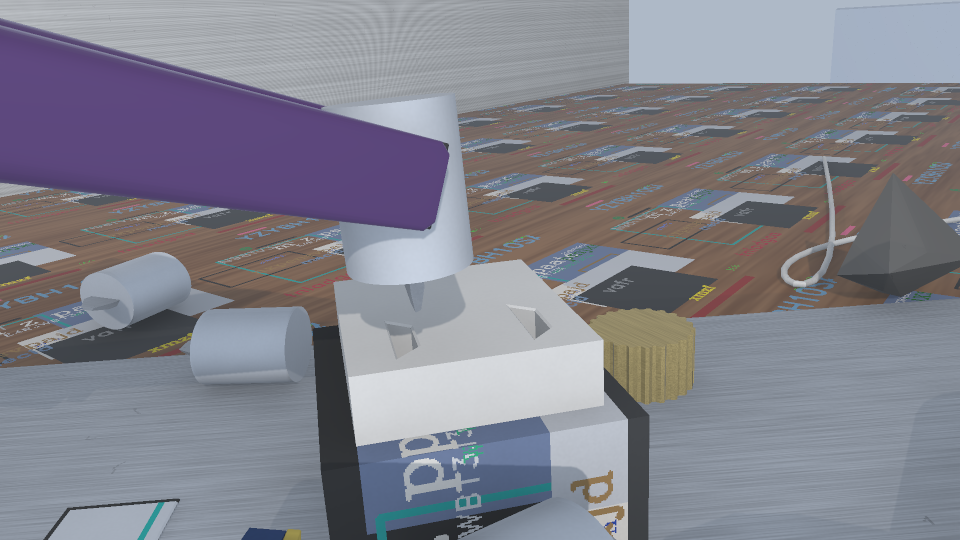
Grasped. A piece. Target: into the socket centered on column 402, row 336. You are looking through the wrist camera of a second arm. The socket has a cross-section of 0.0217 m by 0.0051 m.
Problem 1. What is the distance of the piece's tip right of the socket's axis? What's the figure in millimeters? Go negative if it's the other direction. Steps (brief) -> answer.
Leading end at [416, 307], socket at [402, 336]
Gap along the axis ≈ 11.4 mm
Pushed straight in, it lands at [420, 358]
Its miss has a component of 15.7 px right
Scale that way ≈ 4.67 px/mm
Offset = 15.7 / 4.67 = 3.4 mm
Answer: +3.4

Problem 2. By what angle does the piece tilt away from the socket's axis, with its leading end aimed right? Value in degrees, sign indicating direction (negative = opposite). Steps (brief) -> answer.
Leading end at [416, 307]
30 mm back along its center line: [396, 160]
If it were straight, that would be at [403, 160]
The difference has a component of 7.3 px left
At about 5.22 px/mm, that's 7.3 / 5.22 = 1.4 mm
Its top leans asin(1.4 / 30) = 3° that way, so its leading end points right
Answer: +3

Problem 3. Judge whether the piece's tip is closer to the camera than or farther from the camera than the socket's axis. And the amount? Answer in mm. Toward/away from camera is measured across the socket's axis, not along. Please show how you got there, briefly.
Leading end at [416, 307], socket at [402, 336]
Gap along the axis ≈ 11.4 mm
Pushed straight in, it lands at [420, 358]
Its miss has a component of 23.3 px closer to the camera
Scale that way ≈ 1.8 px/mm
Offset = 23.3 / 1.8 = 12.9 mm
Answer: 12.9 mm closer

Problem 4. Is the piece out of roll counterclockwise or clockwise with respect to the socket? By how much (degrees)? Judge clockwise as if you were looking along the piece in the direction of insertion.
0 degrees

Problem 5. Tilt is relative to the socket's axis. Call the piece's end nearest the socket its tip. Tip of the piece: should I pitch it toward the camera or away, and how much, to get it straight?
Away, 3°

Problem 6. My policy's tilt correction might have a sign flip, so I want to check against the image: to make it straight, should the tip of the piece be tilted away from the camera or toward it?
The tip should be tilted away from the camera.
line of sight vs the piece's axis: 73 degrees
